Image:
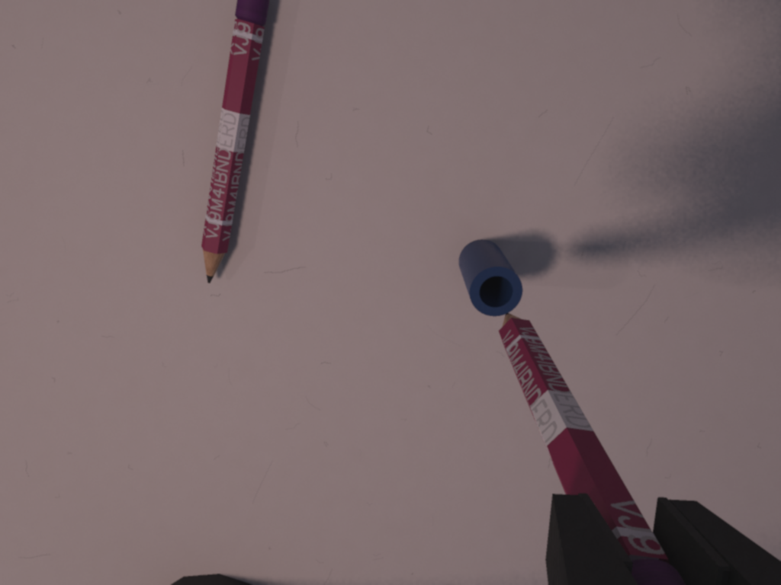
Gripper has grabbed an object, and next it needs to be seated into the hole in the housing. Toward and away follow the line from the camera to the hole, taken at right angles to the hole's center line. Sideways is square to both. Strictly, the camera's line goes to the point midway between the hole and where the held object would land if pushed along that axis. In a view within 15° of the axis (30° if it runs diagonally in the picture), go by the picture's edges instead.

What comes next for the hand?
It's lined up and straight, so push it straight in.
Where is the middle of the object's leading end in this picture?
(507, 314)
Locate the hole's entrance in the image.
(496, 291)
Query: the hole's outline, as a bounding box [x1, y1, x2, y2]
[479, 276, 512, 307]
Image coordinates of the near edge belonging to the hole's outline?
(489, 277)
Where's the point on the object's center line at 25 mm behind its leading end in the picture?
(525, 351)
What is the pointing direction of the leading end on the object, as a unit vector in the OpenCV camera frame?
[0.02, -0.34, 0.94]
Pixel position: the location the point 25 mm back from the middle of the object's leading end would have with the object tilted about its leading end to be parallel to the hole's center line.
(525, 351)
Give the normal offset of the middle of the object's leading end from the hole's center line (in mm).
0 mm
